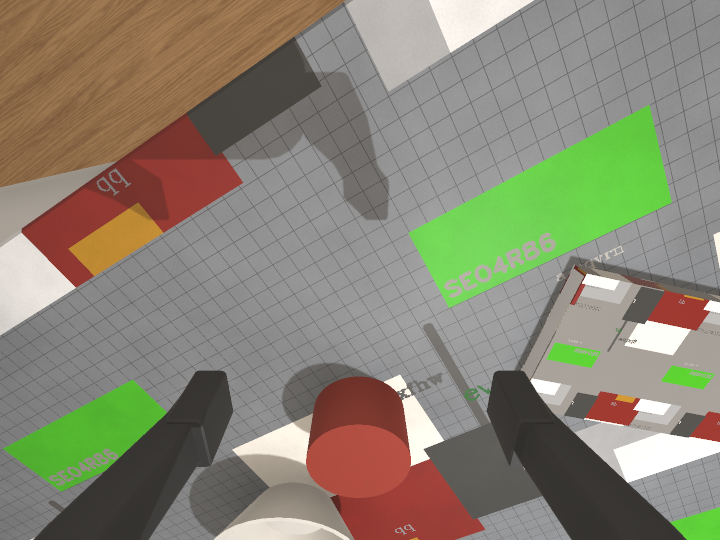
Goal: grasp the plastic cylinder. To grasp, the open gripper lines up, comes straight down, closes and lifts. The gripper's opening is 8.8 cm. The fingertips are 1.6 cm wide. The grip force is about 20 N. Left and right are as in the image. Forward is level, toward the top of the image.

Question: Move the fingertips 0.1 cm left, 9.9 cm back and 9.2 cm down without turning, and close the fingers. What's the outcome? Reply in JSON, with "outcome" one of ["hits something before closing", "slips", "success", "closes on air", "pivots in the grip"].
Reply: {"outcome": "success"}

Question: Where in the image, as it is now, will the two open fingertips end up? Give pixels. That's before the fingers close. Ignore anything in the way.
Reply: (293, 408) and (422, 408)

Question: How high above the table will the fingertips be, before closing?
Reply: 0.3 cm
